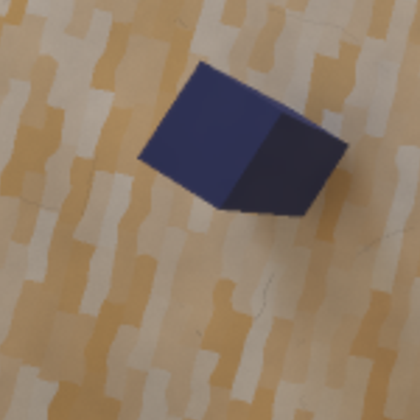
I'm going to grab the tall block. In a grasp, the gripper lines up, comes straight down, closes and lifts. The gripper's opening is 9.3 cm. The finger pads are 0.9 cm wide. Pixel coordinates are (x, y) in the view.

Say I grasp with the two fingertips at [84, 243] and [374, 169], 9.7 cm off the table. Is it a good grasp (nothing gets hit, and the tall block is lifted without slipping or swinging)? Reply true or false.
false
